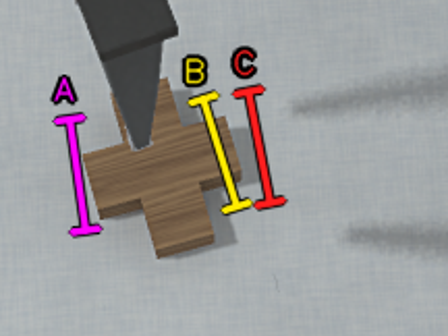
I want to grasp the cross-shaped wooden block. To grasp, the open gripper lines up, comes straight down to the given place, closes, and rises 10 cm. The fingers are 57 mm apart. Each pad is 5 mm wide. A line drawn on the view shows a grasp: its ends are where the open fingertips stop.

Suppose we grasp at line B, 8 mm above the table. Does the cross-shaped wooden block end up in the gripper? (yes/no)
yes
